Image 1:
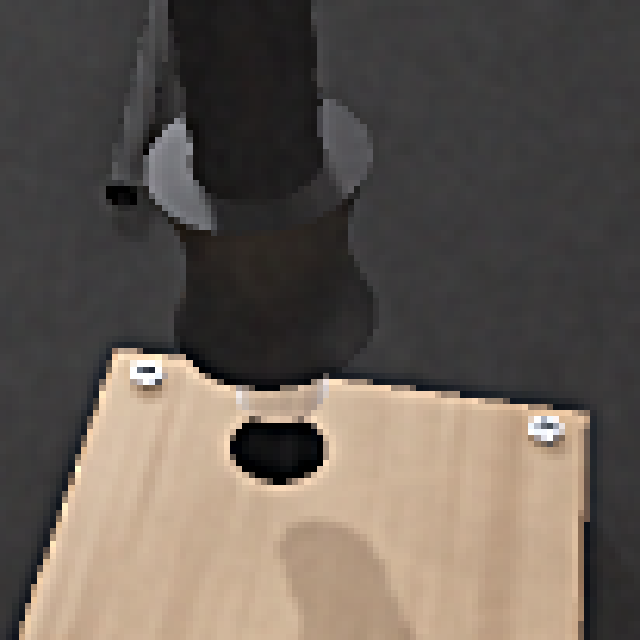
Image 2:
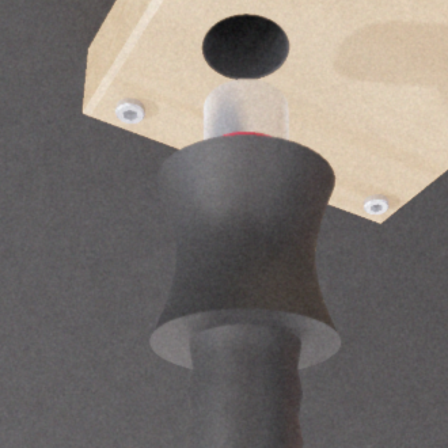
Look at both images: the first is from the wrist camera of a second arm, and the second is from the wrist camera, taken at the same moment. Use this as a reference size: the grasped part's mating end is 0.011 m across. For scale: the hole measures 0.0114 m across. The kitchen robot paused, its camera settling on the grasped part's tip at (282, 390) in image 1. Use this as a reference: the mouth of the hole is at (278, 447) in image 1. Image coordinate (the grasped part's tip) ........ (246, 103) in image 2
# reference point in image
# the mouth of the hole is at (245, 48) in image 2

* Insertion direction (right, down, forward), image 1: [0.01, 0.64, 0.76]
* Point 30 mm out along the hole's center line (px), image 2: (247, 231)
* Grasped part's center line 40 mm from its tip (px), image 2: (244, 394)
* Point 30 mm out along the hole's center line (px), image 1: (292, 256)
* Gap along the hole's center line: 9.8 mm
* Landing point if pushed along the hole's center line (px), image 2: (245, 48)
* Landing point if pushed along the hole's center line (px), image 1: (278, 447)

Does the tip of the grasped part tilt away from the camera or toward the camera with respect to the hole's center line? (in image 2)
Toward

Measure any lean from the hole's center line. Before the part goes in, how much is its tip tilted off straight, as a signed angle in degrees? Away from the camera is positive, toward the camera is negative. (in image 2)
-7.5°

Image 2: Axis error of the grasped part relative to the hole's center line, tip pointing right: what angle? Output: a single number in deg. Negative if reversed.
0.7

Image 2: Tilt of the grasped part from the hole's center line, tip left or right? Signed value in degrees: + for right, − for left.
0.7

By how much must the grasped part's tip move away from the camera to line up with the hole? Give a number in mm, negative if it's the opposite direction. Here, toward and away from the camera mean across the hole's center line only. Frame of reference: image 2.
0.0

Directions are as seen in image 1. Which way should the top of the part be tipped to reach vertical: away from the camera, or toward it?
away

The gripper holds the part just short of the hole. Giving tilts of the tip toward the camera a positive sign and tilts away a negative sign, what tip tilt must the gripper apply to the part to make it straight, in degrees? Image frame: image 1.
+2.6°
